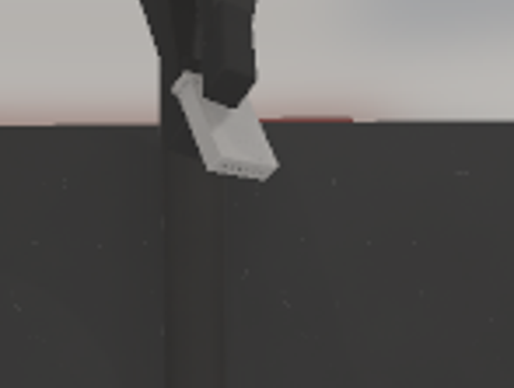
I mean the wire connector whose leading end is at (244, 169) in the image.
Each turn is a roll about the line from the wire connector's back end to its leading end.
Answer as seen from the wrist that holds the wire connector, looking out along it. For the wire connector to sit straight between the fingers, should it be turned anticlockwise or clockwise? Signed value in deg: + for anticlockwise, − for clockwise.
-5

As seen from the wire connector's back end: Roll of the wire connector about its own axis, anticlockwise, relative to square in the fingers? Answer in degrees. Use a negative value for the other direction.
5

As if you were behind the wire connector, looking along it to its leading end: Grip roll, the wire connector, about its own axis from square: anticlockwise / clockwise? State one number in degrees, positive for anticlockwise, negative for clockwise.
5
